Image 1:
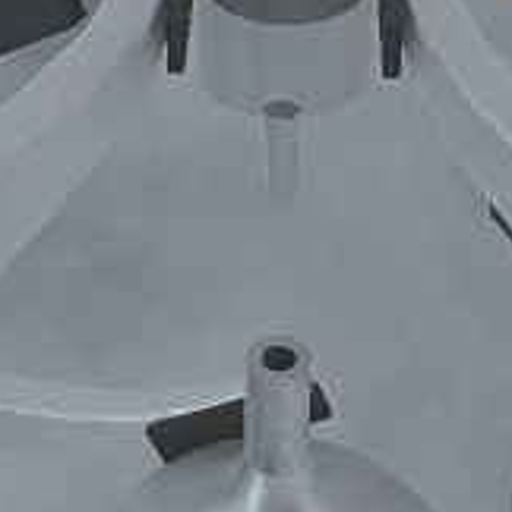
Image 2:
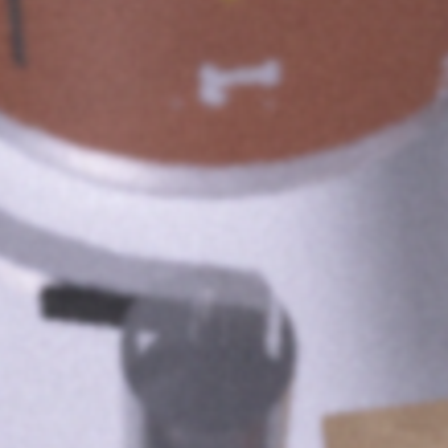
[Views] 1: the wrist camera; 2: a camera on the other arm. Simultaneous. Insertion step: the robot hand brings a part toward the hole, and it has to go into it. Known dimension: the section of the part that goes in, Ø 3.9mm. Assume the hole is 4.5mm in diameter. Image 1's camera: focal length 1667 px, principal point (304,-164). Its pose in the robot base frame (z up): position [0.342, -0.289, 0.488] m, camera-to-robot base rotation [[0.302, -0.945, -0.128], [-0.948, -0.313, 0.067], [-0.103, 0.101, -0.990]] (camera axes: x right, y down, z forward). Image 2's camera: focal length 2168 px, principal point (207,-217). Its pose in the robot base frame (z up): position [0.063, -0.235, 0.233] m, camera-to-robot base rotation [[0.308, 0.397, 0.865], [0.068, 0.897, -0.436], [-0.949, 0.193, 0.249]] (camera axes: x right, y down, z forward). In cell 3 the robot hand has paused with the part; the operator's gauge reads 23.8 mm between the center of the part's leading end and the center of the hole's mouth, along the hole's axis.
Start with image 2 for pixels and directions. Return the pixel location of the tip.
(211,275)
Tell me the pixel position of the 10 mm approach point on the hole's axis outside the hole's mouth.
(195,208)
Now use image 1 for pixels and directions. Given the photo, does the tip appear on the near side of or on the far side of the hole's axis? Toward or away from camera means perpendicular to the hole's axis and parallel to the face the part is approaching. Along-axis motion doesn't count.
far side
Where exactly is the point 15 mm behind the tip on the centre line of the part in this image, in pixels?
(283,87)
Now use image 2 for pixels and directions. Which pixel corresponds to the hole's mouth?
(196,157)
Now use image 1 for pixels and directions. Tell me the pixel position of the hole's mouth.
(278,358)
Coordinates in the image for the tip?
(281,193)
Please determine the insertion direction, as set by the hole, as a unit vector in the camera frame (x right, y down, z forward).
[-0.02, 0.90, 0.43]
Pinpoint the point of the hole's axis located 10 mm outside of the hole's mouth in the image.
(280,295)
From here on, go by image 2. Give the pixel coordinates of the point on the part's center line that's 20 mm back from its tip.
(208,358)
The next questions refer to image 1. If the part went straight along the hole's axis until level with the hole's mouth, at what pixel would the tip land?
(277,348)
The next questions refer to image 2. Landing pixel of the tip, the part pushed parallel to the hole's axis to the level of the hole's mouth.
(216,161)
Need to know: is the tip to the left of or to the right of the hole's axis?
right
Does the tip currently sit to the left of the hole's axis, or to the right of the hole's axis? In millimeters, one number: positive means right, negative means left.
1.8
